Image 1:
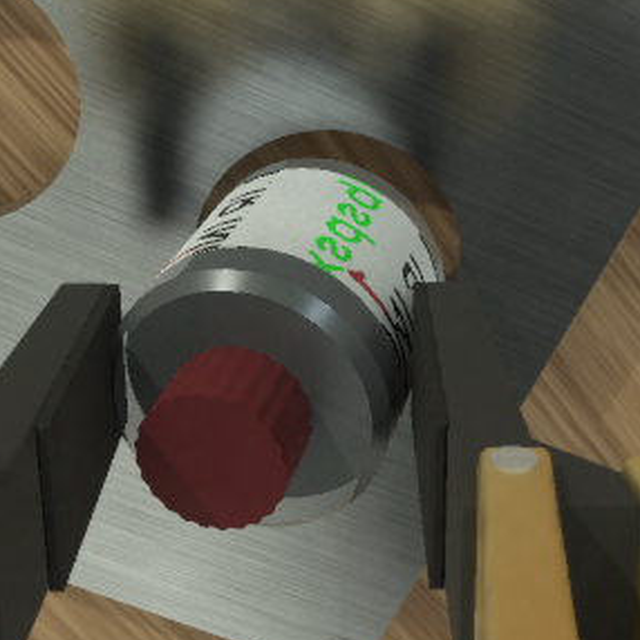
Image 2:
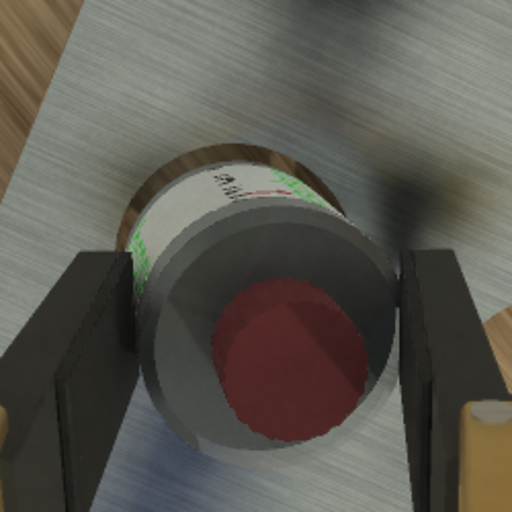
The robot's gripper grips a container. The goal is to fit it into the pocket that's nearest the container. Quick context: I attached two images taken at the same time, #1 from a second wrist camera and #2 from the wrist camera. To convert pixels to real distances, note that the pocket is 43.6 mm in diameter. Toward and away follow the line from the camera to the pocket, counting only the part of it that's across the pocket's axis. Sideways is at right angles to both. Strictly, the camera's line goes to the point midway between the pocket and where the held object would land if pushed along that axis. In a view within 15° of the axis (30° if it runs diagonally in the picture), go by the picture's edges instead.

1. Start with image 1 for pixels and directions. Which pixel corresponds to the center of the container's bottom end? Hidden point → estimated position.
(326, 267)

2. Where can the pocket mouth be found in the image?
(327, 255)

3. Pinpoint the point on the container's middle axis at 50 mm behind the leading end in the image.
(225, 437)

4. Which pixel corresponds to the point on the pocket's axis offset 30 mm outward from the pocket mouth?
(324, 346)

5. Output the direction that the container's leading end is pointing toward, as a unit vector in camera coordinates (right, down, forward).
[0.23, -0.40, 0.89]

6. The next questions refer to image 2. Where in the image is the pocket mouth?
(235, 262)

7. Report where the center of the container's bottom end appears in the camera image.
(233, 268)

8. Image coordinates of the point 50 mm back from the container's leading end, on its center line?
(288, 357)

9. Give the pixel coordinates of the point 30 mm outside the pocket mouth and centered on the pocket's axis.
(217, 310)

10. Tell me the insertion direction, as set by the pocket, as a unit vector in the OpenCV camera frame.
[-0.01, -0.20, 0.98]

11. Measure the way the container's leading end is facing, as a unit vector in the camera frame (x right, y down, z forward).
[-0.24, -0.19, 0.95]

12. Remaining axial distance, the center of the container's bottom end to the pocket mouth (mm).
4 mm

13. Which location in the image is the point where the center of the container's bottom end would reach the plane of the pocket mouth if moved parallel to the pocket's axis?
(236, 262)

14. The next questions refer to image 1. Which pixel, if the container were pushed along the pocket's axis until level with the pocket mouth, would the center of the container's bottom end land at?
(326, 256)

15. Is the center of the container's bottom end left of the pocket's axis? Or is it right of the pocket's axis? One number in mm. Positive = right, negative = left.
0

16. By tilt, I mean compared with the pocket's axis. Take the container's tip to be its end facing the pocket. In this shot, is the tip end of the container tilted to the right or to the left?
It's tilted to the right.

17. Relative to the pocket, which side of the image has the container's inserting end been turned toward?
Right
